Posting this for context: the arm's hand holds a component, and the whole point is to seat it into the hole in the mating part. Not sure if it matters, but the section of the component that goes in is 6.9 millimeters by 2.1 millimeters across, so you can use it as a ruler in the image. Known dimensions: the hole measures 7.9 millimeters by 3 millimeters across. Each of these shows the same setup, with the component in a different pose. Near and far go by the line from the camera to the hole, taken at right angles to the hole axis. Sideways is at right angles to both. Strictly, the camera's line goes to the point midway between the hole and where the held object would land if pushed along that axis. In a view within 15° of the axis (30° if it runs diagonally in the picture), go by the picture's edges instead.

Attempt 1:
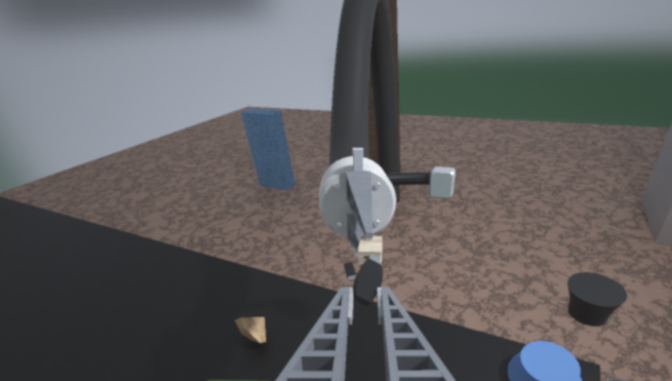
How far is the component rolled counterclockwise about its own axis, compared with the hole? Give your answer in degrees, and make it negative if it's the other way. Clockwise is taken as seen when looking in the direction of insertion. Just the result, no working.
-26
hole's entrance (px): (369, 257)

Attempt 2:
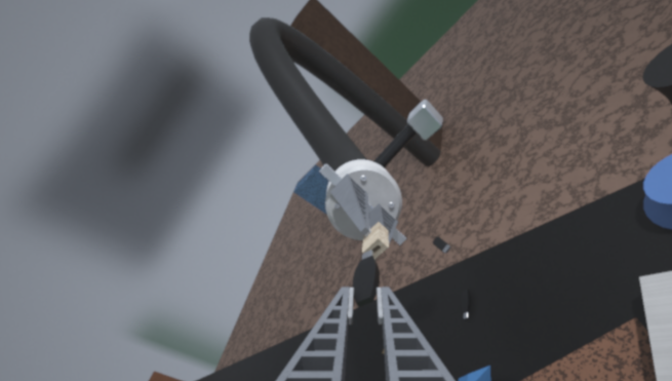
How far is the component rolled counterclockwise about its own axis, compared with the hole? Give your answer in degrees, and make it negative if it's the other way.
-18
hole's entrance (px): (375, 249)

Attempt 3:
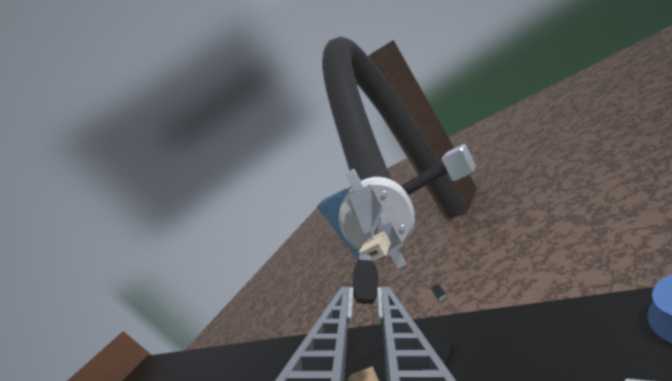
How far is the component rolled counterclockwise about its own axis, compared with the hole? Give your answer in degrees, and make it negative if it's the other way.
-35
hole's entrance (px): (372, 254)
